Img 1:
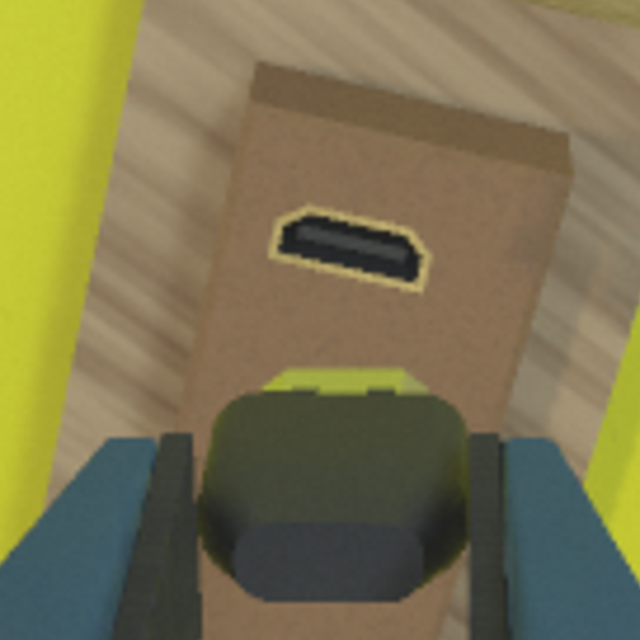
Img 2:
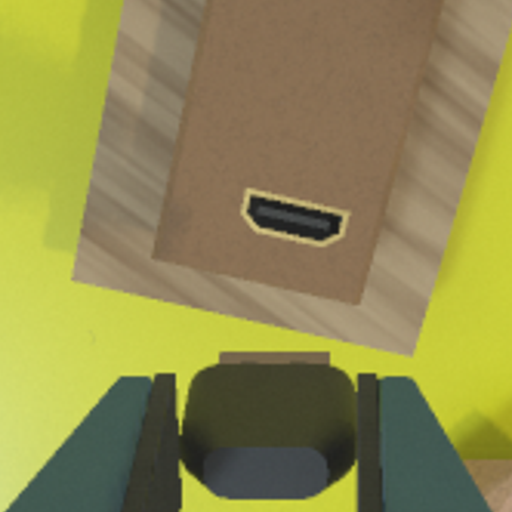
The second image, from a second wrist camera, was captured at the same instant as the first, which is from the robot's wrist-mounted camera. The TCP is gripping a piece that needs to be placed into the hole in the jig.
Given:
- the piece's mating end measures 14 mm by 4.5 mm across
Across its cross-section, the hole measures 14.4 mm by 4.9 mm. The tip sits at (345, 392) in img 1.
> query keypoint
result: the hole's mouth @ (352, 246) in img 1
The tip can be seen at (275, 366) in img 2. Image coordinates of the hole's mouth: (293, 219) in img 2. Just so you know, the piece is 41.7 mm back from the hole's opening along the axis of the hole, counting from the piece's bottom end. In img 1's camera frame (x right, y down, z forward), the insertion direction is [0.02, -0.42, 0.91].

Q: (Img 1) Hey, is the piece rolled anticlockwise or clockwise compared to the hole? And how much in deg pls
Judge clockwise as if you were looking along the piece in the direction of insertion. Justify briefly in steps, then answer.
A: Across its tip, its midline runs from (262, 392) to (429, 392)
Matched to the hole, that would run from (263, 374) to (426, 410)
So it's rolled about 14° anticlockwise
=> 14 deg anticlockwise
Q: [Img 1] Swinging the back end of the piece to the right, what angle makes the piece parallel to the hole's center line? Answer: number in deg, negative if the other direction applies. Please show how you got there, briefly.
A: Tip at (345, 392)
20 mm back along its center line: (333, 512)
If it were straight, that would be at (334, 509)
The difference has a component of 0.3 px to the left
At about 13.21 px/mm, that's 0.3 / 13.21 = 0.0 mm
Its back end leans asin(0.0 / 20) = 0° that way
=> 0
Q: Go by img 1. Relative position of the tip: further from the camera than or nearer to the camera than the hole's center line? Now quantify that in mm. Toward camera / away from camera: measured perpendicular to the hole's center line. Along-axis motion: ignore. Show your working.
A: Img 1: tip at (345, 392), hole at (352, 246)
Img 2: tip at (275, 366), hole at (293, 219)
Let g be the gap along the axis, d the offset away from img 1's camera, and s the offset to the right in img 1
s ≈ 0.7 mm
In img 1 it looks 12.2 mm out along the axis: 0.39 g + 0.92 d = 12.2
In img 2 it looks 18.9 mm out along the axis: 0.36 g - 0.93 d - 0.02 s = 18.9
Solving: g = 41.4 mm, d = -4.3 mm
=> 4.3 mm nearer
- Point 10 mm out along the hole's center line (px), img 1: (348, 285)
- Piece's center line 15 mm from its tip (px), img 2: (270, 421)
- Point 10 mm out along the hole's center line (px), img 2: (291, 244)
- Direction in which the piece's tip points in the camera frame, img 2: [0.01, -0.40, 0.92]
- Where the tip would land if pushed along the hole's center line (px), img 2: (286, 244)
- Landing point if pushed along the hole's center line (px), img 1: (363, 208)
